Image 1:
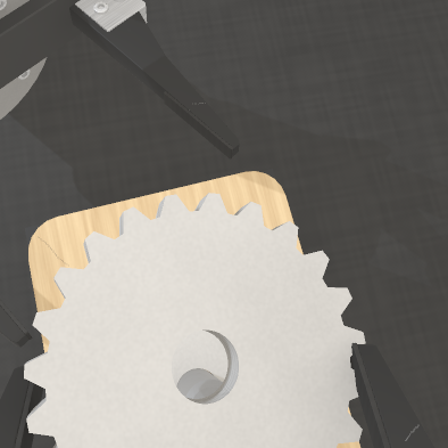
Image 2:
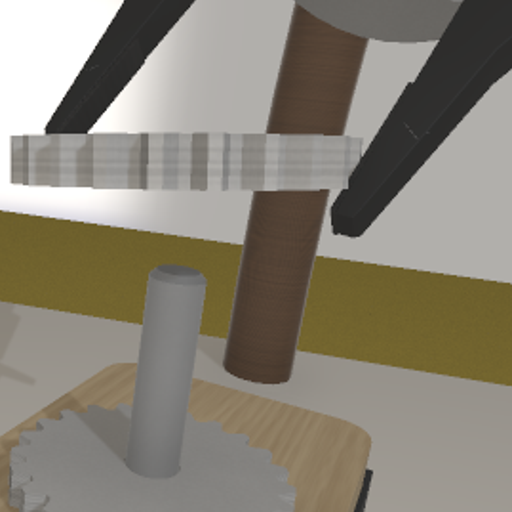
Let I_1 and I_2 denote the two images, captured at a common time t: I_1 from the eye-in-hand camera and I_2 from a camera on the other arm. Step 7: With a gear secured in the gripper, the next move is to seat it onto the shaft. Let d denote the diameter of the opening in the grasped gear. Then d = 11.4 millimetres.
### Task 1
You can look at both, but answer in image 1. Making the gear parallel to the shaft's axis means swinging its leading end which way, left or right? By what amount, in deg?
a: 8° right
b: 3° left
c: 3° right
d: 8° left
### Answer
a
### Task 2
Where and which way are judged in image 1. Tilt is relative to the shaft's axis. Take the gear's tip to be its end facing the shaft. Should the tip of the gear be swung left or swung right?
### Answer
It should be swung right.
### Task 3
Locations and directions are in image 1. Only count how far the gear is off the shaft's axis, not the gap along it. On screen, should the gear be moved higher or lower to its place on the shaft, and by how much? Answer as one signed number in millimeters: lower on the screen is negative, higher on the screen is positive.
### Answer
-9.3 mm
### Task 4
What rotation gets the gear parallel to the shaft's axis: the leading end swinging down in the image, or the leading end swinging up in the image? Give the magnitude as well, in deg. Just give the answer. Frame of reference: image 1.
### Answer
1° down
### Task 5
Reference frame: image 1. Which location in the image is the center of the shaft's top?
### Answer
[211, 409]
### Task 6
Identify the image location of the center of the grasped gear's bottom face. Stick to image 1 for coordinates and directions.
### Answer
[196, 363]
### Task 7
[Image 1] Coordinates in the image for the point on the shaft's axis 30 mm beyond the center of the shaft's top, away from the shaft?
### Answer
[227, 431]
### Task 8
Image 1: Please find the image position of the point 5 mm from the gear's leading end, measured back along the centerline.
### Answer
[202, 365]
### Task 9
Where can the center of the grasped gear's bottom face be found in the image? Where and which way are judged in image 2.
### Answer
[180, 183]
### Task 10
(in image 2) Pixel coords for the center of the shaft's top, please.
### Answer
[178, 270]
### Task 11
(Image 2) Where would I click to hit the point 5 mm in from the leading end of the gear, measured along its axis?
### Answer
[180, 153]
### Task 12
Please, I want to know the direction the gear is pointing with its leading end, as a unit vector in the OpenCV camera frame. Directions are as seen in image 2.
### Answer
[-0.01, 0.98, 0.17]
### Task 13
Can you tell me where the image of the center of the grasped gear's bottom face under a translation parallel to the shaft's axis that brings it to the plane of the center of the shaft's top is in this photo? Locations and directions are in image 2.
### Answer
[167, 282]
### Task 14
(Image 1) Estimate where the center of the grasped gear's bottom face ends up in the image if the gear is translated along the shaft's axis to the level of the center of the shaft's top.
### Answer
[191, 359]
